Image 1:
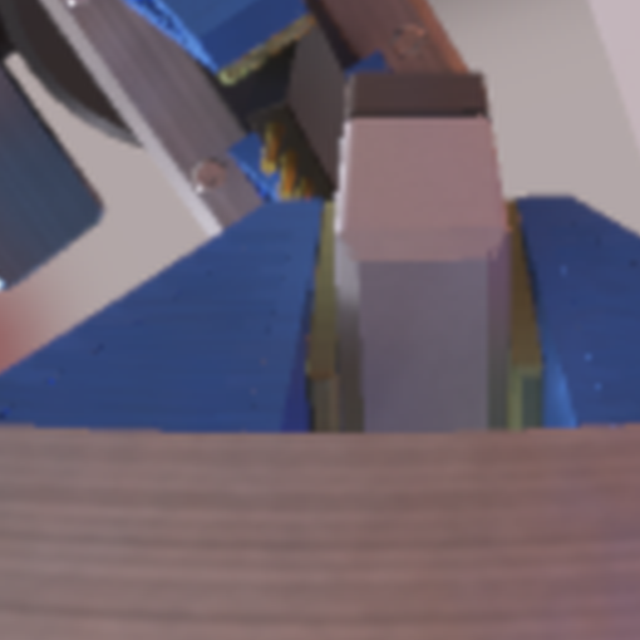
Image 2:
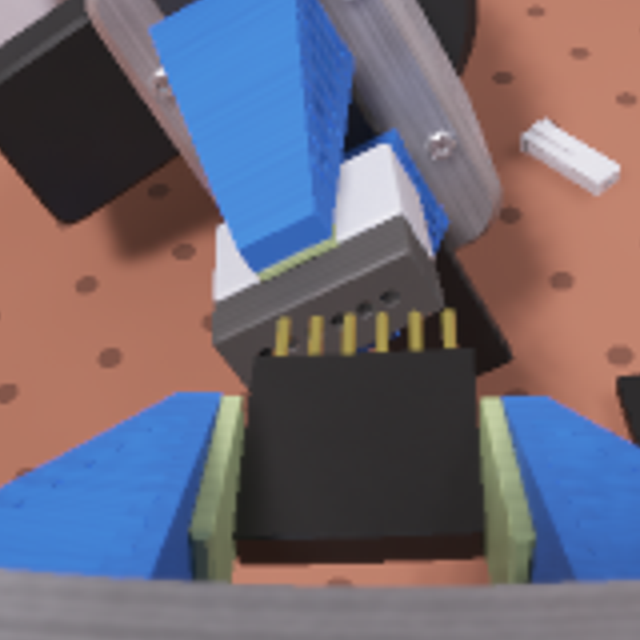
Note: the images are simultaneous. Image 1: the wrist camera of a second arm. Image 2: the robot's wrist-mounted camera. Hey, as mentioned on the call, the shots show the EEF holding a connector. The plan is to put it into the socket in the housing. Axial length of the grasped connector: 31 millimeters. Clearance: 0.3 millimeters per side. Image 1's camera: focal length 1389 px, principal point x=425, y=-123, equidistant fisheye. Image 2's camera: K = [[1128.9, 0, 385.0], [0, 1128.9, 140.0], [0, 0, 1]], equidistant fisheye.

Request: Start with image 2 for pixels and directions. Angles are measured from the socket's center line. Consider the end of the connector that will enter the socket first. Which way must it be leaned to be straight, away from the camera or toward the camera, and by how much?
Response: Away from the camera, 4°
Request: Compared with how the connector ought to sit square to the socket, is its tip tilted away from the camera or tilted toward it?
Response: Toward it
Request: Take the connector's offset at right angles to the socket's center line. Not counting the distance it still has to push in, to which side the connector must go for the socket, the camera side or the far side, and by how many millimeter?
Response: To the far side, 13.3 mm.
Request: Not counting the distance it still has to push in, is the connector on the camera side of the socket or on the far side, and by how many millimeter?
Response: On the camera side, 13.3 mm.
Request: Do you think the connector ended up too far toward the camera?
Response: Yes
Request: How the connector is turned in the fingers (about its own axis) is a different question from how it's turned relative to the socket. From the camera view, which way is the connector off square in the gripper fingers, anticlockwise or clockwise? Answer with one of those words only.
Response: anticlockwise
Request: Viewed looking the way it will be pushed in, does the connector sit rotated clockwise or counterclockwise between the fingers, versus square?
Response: counterclockwise
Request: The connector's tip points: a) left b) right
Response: b
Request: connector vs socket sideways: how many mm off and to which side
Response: 4.5 mm, right
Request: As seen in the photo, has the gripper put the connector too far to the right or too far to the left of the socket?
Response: It has put it too far to the right.
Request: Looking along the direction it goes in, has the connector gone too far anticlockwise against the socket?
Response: No
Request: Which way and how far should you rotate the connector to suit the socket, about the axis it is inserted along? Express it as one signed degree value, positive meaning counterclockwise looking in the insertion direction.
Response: +23°
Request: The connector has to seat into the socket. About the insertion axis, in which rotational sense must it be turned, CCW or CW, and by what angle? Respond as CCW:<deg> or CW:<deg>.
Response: CCW:23
